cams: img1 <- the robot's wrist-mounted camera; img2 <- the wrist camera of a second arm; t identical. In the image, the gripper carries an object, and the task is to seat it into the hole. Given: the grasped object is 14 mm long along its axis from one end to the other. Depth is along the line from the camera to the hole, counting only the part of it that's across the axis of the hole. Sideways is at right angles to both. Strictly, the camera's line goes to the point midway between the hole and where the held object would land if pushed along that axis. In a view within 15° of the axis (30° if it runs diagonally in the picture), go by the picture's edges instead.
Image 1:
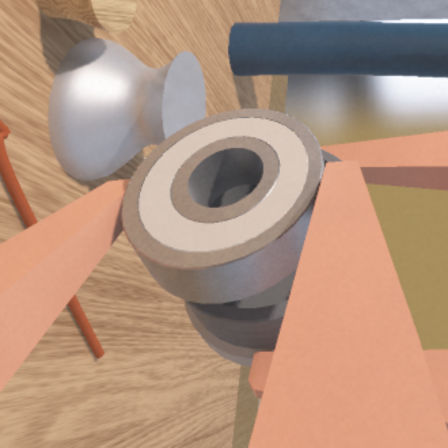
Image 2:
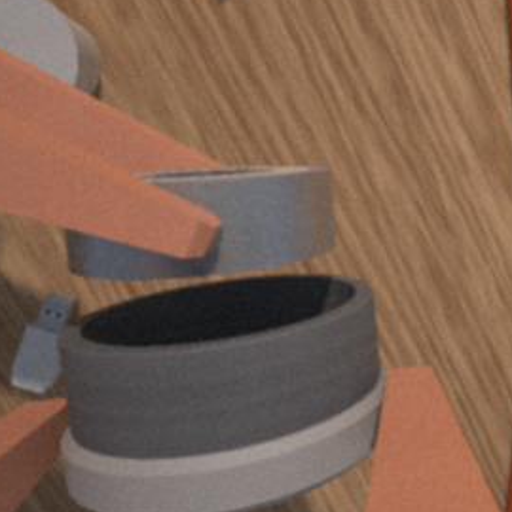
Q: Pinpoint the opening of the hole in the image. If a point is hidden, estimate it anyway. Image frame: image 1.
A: (270, 219)
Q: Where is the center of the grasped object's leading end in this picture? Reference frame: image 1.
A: (240, 212)
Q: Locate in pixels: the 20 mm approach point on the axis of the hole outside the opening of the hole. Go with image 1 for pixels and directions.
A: (253, 171)
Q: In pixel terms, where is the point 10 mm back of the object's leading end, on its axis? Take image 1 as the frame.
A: (230, 186)
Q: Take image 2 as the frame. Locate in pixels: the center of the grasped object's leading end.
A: (211, 253)
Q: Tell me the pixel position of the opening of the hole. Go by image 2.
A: (226, 305)
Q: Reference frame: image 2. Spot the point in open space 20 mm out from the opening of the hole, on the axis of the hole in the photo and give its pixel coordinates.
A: (212, 185)
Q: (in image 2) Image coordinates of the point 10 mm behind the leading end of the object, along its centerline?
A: (206, 195)
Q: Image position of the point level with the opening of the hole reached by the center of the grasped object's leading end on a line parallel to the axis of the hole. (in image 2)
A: (216, 300)
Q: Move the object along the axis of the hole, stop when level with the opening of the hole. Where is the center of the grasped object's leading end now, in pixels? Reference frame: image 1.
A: (248, 230)
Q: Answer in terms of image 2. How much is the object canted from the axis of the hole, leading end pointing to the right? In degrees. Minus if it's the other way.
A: -2
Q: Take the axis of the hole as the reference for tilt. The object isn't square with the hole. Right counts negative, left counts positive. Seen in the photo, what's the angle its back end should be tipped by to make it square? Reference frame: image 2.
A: 2°
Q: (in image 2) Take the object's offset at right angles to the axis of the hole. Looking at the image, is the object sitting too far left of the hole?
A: Yes
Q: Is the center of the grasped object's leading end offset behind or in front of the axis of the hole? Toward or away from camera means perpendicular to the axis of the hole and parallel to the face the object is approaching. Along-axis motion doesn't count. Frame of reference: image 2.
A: Behind
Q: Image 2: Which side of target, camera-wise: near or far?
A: Far.
